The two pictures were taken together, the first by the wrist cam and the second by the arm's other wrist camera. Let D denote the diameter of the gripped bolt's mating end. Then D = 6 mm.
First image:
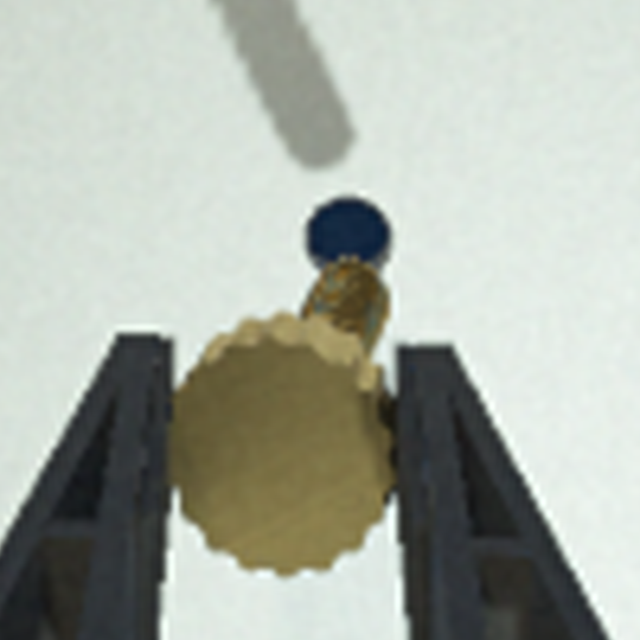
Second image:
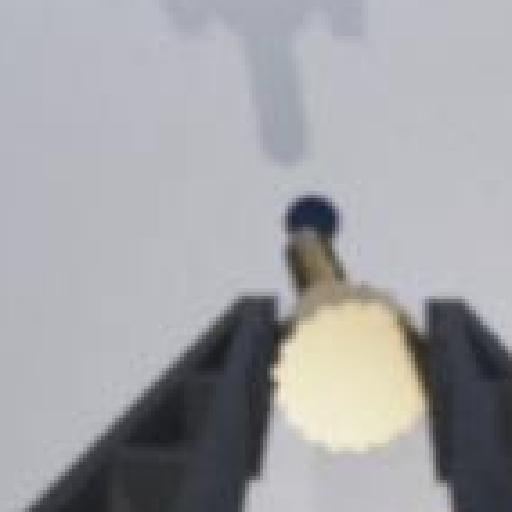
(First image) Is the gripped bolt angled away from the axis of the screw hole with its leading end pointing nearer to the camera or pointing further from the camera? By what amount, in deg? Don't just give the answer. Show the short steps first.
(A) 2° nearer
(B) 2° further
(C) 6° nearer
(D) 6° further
Leading end at (352, 299)
30 mm back along its center line: (289, 431)
If it were straight, that would be at (363, 483)
The difference has a component of 50.3 px nearer to the camera
At about 15.84 px/mm, that's 50.3 / 15.84 = 3.2 mm
Its back end leans asin(3.2 / 30) = 6° that way, so its leading end points further from the camera
=> D
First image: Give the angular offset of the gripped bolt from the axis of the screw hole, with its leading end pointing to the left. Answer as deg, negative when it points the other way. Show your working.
Leading end at (352, 299)
30 mm back along its center line: (289, 431)
If it were straight, that would be at (363, 483)
The difference has a component of 71.4 px to the left
At about 16.05 px/mm, that's 71.4 / 16.05 = 4.4 mm
Its back end leans asin(4.4 / 30) = 8° that way, so its leading end points to the right
=> -8
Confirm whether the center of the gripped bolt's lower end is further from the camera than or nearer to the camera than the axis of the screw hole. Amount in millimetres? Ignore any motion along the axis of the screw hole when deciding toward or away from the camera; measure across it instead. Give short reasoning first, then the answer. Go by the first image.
The first image: leading end at (352, 299), screw hole at (348, 240)
The second image: leading end at (308, 252), screw hole at (312, 222)
Let g be the gap along the axis, d the offset away from the first image's camera, and s the offset to the right in the first image
s ≈ 0.0 mm
In the first image it looks 4.1 mm out along the axis: 0.34 g + 0.94 d = 4.1
In the second image it looks 3.4 mm out along the axis: 0.21 g - 0.96 d + 0.19 s = 3.4
Solving: g = 13.6 mm, d = -0.6 mm
=> nearer, 0.6 mm
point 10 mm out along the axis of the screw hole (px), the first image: (351, 288)
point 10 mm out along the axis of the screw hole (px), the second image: (309, 240)
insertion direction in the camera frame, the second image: [0.02, -0.13, 0.99]
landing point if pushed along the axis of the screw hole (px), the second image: (312, 226)
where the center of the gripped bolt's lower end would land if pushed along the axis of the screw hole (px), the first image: (348, 232)
